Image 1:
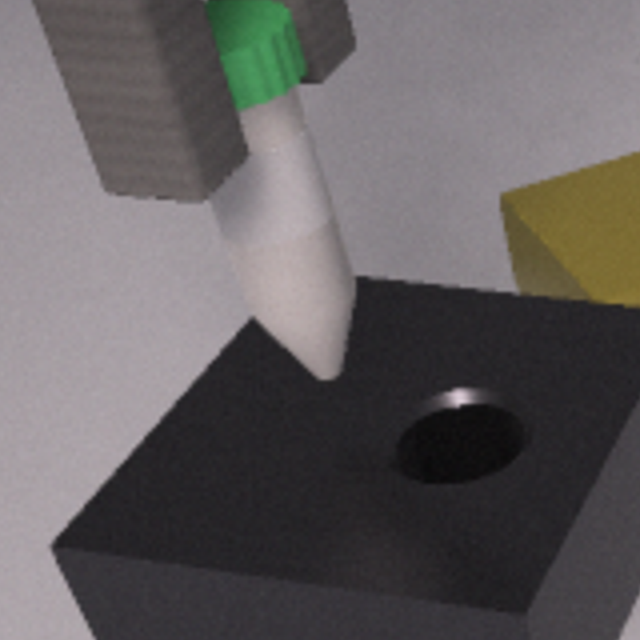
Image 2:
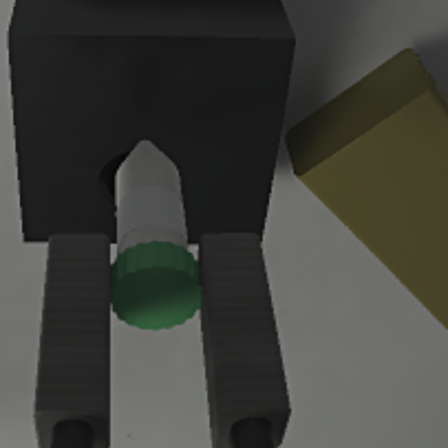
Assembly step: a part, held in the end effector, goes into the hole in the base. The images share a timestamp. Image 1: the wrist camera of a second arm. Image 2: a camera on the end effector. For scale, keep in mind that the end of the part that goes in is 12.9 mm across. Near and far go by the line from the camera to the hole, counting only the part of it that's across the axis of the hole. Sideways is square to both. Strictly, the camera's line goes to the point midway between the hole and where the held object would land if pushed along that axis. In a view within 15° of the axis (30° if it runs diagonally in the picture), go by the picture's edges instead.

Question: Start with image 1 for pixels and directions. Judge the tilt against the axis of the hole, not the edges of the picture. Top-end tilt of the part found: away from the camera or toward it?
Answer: The top end is tilted 2° away from the camera.

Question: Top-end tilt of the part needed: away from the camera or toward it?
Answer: The top end needs tilting 2° toward the camera.

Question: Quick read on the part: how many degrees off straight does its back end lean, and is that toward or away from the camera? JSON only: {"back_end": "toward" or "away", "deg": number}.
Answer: {"back_end": "away", "deg": 2}

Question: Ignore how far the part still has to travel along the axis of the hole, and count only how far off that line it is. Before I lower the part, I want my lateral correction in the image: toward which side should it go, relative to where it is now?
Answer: The right.

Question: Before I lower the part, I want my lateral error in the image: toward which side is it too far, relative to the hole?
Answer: The left.

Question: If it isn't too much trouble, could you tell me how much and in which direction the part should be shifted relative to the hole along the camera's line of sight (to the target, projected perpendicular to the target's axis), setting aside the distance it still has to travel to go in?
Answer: 9.4 mm toward the camera

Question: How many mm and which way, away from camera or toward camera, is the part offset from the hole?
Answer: 9.4 mm away from the camera.
